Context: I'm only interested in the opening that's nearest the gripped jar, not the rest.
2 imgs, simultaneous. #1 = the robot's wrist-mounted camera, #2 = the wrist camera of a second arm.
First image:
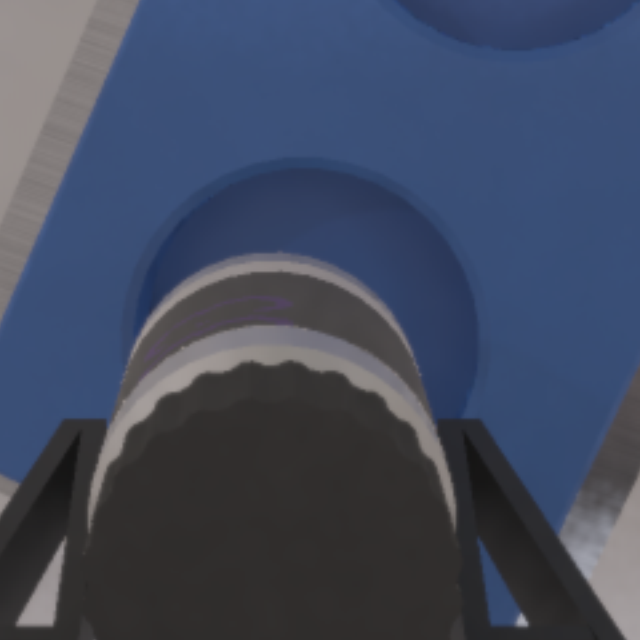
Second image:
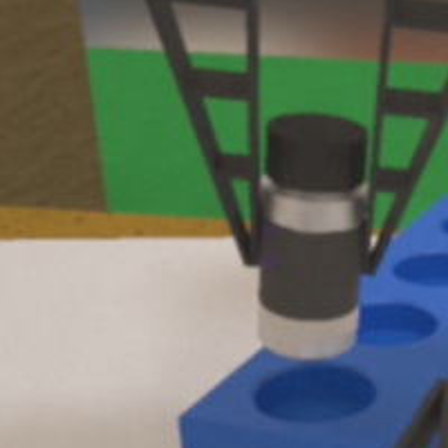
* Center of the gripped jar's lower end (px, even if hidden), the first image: x=271, y=392
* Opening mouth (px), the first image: x=304, y=342
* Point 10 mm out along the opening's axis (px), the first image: x=294, y=357
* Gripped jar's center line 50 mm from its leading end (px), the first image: x=271, y=549
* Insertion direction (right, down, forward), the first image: [0.10, -0.11, 0.99]
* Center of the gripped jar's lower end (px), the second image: x=306, y=340
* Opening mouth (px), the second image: x=315, y=390
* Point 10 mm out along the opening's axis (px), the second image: x=313, y=357
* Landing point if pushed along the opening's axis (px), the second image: x=309, y=394
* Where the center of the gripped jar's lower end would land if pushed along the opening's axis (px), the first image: x=289, y=366

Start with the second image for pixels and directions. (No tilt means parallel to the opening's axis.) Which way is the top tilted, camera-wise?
Toward the camera.

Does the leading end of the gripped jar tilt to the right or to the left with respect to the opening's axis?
Left

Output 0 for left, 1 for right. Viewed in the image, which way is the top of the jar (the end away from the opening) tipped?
1

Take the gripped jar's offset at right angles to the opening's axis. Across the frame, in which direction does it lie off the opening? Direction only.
left

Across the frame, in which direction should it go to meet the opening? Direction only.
right

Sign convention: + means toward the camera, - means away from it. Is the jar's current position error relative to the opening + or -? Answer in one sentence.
The error is +.
